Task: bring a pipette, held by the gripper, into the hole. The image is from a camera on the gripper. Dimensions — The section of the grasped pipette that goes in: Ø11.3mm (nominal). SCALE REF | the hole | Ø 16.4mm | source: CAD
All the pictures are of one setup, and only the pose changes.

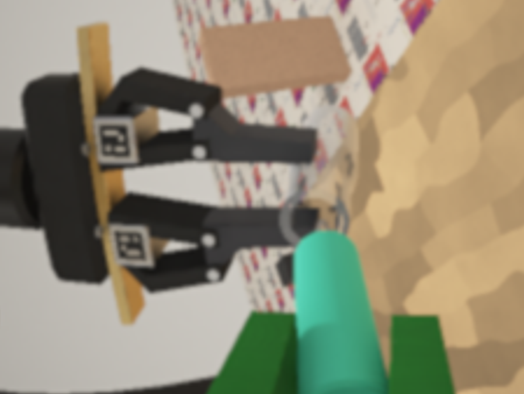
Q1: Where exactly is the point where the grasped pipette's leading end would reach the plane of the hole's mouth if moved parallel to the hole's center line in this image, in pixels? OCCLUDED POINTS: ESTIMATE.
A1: (323, 216)

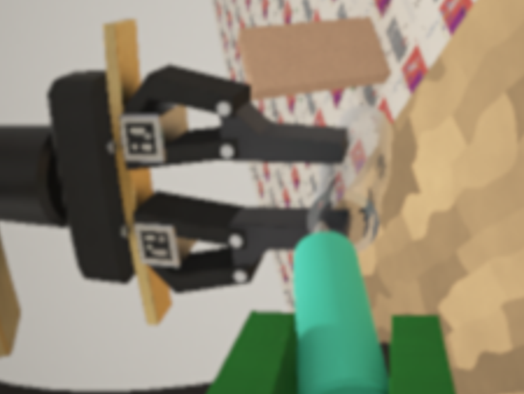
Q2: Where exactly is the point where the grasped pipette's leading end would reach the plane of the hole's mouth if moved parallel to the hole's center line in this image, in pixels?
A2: (320, 223)

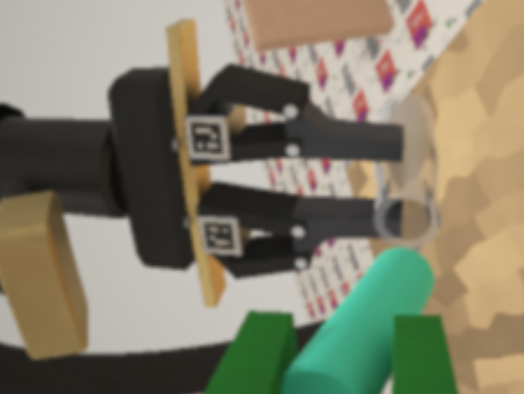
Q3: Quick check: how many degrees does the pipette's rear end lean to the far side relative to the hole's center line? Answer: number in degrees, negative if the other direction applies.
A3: -12
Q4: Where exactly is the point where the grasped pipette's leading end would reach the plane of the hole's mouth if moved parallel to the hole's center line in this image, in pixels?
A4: (419, 219)

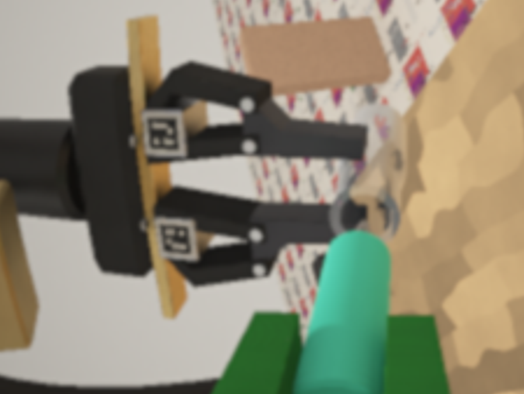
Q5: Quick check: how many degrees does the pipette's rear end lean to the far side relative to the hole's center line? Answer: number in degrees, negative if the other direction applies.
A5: 0
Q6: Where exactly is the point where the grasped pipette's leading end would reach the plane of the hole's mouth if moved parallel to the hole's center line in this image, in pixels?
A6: (364, 217)

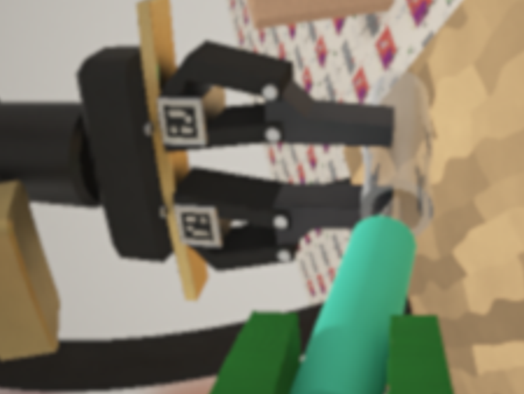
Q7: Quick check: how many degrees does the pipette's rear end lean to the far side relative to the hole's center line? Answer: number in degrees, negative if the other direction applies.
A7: 0
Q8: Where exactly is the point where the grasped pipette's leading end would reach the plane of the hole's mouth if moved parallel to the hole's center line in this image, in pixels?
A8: (396, 198)
